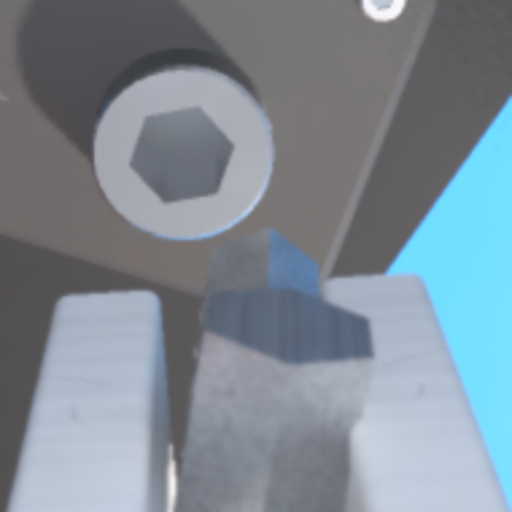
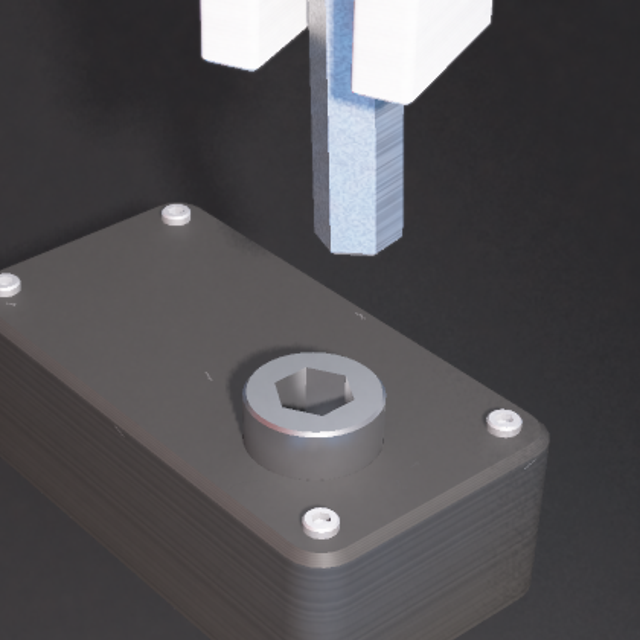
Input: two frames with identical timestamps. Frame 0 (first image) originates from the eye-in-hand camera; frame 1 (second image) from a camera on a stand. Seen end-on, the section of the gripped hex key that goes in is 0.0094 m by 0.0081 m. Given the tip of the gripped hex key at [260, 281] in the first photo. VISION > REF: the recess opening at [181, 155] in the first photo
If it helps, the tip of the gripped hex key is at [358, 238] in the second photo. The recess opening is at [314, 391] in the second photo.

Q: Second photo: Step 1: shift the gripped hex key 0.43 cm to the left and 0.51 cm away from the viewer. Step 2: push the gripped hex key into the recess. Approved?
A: No. Swing the gripped hex key's back end 3° to the right and 2° toward the viewer, pivoting on its tip. Twist it 10° clockwise, as seen from its back end. Then make that move, and guide it straight in.

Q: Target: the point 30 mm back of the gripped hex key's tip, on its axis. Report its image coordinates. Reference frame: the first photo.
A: [250, 482]

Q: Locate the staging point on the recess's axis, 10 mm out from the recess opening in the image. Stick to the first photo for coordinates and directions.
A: [180, 191]

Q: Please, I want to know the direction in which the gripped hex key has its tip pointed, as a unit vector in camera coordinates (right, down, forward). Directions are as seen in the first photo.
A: [0.03, -0.28, 0.96]

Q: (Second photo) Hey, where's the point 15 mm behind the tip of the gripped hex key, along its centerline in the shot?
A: [356, 107]

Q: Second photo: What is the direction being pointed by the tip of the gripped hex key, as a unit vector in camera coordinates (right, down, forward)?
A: [0.06, 0.81, 0.59]

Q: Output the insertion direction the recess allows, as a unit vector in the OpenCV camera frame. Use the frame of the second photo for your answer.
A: [0.02, 0.78, 0.62]

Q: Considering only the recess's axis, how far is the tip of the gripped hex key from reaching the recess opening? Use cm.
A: 2.38 cm

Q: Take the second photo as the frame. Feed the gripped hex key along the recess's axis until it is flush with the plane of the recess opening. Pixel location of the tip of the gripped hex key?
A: [350, 418]

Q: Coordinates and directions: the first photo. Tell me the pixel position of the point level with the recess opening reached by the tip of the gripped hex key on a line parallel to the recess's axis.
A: [250, 181]

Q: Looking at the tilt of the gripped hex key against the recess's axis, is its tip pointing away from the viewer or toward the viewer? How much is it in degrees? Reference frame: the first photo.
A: Away, 1°
